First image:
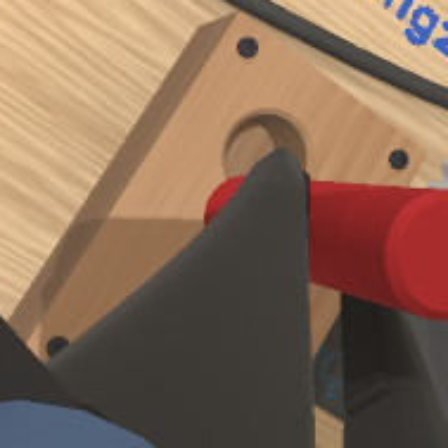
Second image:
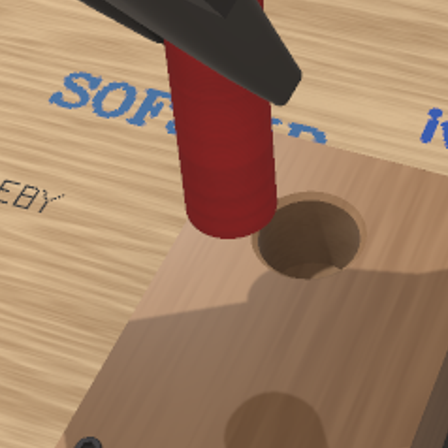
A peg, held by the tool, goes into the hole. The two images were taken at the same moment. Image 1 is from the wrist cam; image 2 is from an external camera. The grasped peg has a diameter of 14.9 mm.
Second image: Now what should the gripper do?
Move the peg 12.7 mm right and 12.1 mm away from the camera. Then push it straight in.
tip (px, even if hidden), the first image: (241, 217)
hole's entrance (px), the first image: (268, 158)
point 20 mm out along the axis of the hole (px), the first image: (308, 159)
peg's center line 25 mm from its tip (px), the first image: (297, 227)
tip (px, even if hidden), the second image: (232, 208)
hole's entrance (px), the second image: (308, 234)
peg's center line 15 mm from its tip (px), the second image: (225, 144)
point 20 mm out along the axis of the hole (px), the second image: (304, 157)
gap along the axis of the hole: 22.0 mm
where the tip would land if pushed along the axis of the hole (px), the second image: (240, 294)
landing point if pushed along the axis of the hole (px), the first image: (203, 209)
